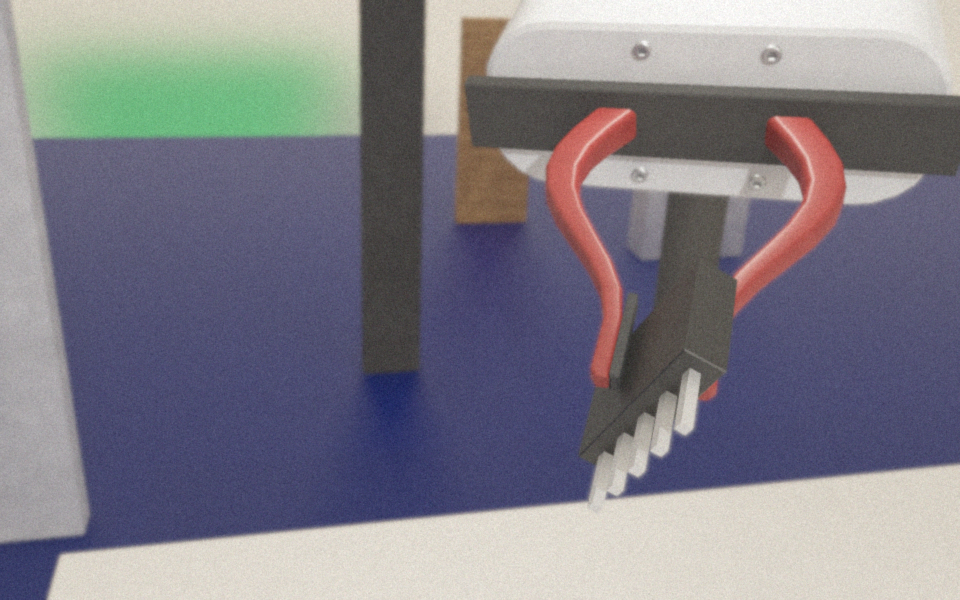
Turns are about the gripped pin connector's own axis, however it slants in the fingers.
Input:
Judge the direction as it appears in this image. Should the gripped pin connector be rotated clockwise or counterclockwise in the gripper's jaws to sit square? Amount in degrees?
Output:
30° counterclockwise
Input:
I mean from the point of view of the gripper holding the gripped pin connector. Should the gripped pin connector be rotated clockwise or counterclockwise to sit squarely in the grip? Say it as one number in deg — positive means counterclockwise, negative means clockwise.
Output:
-30
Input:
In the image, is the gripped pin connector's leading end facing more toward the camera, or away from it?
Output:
toward
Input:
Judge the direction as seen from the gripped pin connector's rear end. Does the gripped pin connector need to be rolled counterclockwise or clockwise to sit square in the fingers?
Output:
clockwise
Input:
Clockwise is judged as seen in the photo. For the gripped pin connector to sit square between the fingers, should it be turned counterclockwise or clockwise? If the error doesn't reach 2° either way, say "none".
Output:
counterclockwise
